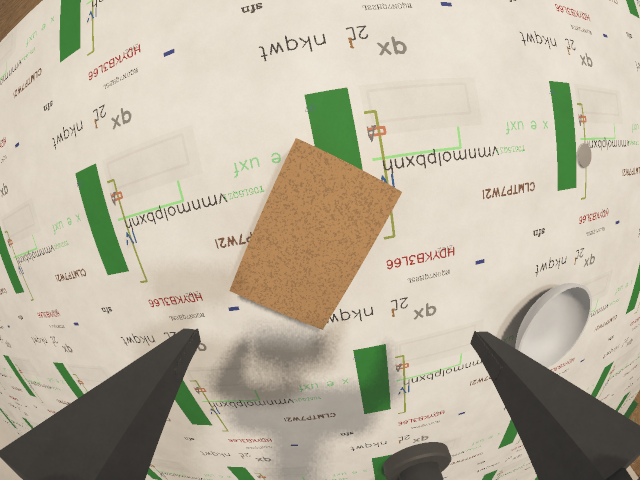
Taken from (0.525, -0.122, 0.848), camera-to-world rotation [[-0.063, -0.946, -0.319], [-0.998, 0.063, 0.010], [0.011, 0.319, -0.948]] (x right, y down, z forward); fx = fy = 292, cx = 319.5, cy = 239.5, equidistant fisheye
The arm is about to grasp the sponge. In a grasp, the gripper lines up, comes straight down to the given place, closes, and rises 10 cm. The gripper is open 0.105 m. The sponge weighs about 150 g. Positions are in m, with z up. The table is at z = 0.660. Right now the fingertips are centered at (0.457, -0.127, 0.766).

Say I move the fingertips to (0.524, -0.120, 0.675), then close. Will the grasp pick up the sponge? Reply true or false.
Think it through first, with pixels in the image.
Open fingertips: (225, 146) and (400, 151)
Their height above the table: 0.015 m
Way in: clear.
The fingers overlap it by 0.013 m from their tips.
They meet a corner or a slope.
That's too steep for friction to hold.
Answer: false

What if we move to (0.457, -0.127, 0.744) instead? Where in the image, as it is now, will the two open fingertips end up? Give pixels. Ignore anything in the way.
(215, 306) and (452, 310)

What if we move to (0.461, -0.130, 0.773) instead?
(197, 339) and (489, 339)
